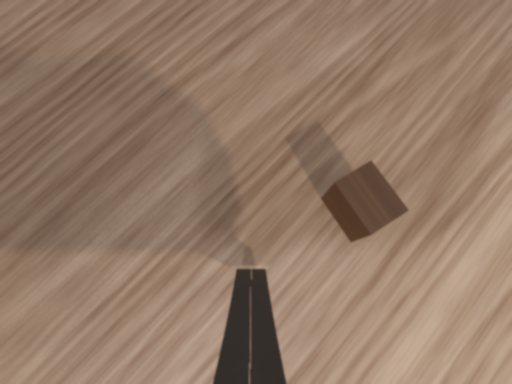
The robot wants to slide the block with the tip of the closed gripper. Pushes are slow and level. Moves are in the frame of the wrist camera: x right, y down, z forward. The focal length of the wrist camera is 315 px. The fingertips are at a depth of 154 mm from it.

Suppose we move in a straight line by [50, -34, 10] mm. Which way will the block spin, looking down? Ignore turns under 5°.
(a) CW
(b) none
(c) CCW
a

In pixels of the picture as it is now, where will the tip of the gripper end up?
[346, 202]

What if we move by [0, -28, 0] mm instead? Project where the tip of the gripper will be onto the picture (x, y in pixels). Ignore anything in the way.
[251, 216]

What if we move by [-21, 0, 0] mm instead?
[208, 273]
